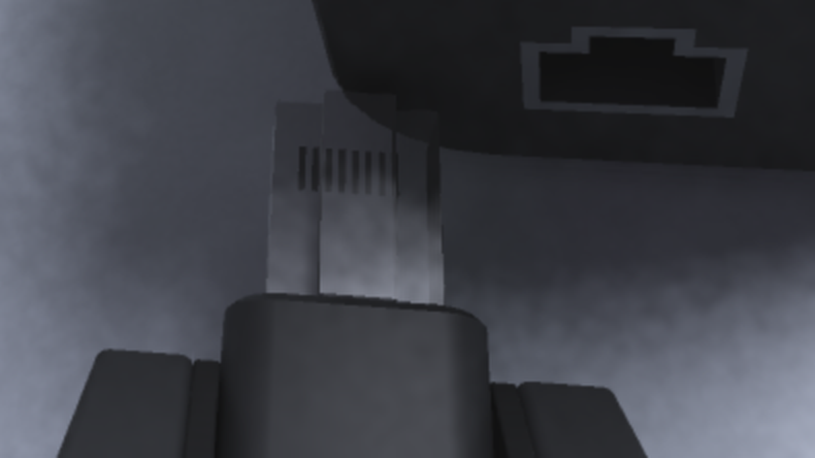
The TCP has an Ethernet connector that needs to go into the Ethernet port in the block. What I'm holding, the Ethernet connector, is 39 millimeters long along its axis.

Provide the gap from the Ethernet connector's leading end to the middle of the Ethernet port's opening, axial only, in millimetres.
2.5 mm
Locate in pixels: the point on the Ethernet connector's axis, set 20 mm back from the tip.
[350, 404]
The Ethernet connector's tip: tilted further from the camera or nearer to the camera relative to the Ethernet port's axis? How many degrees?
nearer, 1°
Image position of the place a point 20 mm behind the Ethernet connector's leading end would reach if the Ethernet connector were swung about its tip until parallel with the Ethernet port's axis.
[323, 401]
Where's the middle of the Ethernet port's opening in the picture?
[629, 79]
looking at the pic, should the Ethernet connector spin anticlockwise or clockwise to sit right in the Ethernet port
anticlockwise
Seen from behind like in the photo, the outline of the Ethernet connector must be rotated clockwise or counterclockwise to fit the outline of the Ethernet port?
counterclockwise
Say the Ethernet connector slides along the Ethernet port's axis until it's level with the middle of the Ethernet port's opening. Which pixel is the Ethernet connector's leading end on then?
[356, 94]
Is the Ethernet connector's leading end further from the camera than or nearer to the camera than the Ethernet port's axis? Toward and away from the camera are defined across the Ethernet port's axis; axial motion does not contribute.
further
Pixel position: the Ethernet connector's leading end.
[352, 124]
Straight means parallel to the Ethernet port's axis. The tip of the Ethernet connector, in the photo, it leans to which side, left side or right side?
left
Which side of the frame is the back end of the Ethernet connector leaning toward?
Right
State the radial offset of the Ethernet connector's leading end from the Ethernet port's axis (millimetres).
19.7 mm
